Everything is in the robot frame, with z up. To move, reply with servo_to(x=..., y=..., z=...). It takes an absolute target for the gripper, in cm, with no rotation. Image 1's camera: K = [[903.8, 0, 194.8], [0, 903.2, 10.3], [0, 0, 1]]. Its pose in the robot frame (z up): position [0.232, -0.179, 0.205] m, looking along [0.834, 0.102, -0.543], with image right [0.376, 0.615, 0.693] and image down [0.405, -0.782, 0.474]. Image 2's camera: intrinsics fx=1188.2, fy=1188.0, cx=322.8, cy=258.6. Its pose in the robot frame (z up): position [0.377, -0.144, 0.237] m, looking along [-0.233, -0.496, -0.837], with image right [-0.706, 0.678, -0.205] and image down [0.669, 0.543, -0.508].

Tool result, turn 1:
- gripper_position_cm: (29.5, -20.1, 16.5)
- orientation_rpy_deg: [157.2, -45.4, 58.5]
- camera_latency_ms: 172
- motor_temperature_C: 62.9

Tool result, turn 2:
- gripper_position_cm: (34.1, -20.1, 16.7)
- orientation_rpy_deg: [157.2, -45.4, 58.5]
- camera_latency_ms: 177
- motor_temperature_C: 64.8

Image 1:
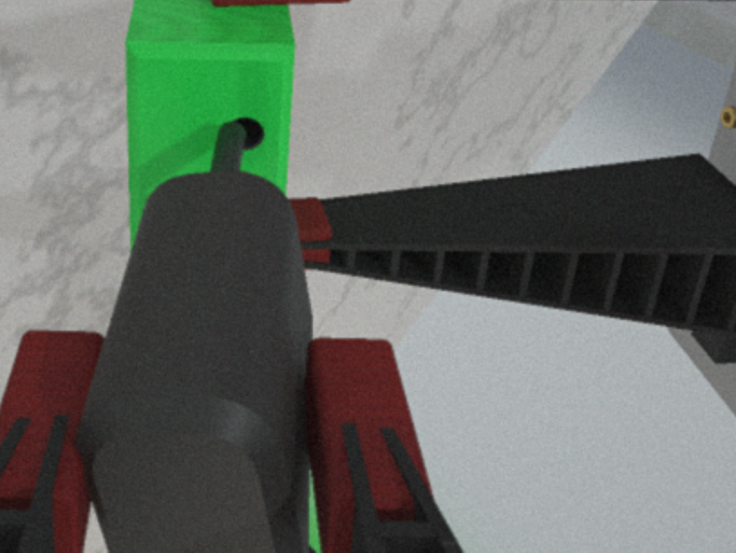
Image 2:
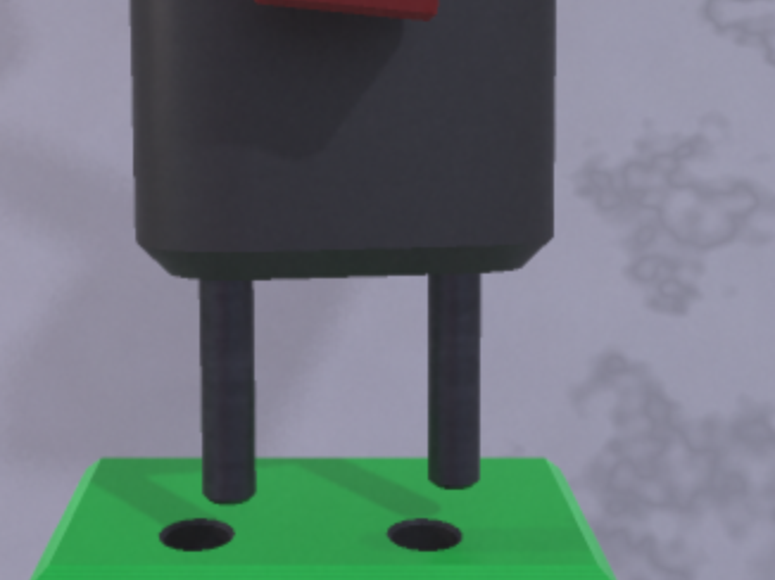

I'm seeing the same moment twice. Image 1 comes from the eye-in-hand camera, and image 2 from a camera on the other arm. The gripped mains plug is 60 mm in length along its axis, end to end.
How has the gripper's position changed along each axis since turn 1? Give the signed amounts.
(4.6, 0.0, 0.2)

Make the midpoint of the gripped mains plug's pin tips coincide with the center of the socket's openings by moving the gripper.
servo_to(x=34.5, y=-20.1, z=16.5)
